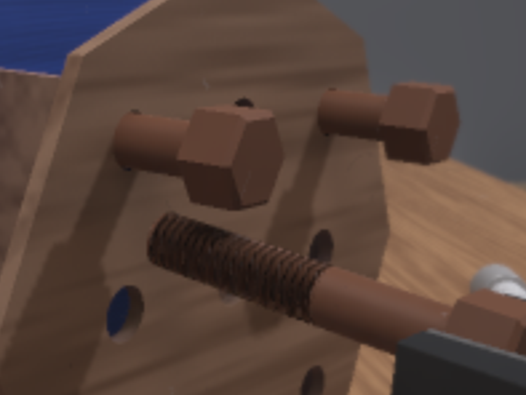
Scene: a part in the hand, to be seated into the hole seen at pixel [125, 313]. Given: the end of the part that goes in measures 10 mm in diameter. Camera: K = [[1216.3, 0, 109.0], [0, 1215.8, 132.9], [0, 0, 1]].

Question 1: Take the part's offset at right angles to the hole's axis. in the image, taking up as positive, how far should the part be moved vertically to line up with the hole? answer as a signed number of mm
-14.3 mm
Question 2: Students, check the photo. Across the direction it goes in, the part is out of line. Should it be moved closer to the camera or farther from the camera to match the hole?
Farther
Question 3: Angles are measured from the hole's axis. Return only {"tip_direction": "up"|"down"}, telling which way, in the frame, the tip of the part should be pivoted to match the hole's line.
{"tip_direction": "down"}
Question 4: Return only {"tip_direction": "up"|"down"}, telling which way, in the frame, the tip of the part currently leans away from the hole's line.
{"tip_direction": "up"}
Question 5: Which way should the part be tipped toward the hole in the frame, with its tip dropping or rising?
dropping
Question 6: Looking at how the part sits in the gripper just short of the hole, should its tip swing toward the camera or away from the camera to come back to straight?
Its tip should swing 2° away from the camera.
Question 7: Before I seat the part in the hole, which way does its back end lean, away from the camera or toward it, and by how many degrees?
Away from the camera, by 2 degrees.
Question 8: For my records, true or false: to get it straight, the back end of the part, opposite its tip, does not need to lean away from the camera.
True
